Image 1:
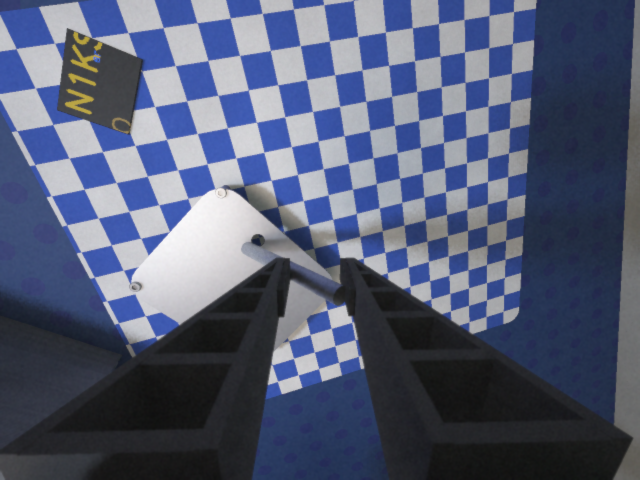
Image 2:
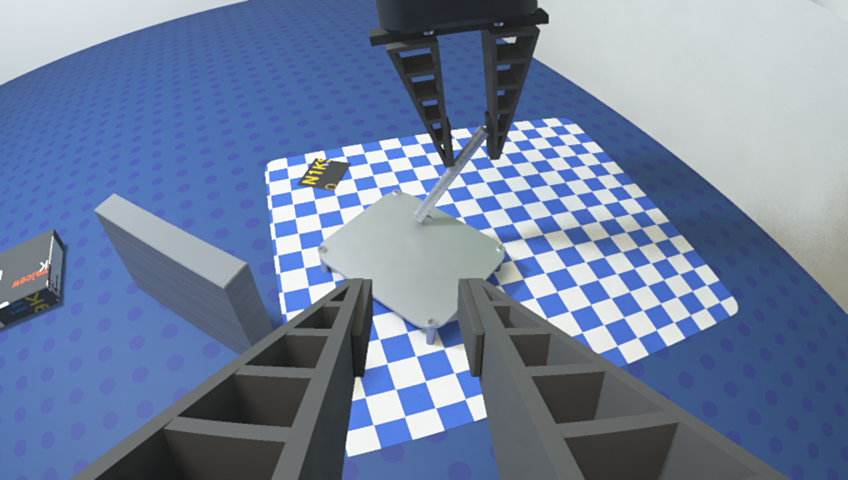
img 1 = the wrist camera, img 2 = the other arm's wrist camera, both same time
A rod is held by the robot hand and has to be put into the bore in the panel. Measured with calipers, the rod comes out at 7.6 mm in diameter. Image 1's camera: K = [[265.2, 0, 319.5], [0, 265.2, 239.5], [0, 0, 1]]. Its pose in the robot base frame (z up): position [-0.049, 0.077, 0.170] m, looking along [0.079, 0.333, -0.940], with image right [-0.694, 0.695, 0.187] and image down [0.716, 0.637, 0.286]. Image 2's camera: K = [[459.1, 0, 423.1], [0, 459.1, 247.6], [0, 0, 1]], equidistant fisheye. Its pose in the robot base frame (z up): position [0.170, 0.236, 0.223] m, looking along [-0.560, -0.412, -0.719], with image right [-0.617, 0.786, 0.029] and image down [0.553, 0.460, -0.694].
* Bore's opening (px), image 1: [258, 240]
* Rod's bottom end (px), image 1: [247, 248]
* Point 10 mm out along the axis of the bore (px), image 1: [257, 245]
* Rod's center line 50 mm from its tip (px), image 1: [299, 275]
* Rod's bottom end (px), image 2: [418, 218]
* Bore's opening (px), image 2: [426, 218]
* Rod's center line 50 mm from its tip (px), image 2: [460, 161]
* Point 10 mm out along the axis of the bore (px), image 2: [426, 207]
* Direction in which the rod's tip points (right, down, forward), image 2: [-0.52, 0.65, 0.56]
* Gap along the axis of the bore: 3.9 mm
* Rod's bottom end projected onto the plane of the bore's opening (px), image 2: [418, 222]
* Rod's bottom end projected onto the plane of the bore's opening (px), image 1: [247, 246]
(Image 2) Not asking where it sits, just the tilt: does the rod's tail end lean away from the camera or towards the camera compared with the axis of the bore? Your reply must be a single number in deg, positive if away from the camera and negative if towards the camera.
6
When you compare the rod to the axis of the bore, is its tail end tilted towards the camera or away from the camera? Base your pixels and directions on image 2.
Away
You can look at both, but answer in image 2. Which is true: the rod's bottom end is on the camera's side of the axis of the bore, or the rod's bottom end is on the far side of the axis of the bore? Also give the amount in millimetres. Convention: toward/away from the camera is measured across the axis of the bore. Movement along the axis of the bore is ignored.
Camera's side, 4.0 mm
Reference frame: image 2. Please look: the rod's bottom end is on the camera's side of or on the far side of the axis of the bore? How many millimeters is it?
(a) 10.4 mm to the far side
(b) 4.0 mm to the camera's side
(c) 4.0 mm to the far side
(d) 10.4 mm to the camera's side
b
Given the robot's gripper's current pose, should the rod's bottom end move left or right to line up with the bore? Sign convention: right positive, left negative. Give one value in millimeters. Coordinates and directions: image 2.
5.4
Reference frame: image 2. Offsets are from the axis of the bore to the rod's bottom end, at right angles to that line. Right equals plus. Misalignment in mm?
-5.4 mm
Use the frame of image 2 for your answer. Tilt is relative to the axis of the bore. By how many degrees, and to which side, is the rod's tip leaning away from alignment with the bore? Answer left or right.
29 degrees, left
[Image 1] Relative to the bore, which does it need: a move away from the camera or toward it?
toward
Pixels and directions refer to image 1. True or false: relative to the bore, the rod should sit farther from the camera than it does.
False
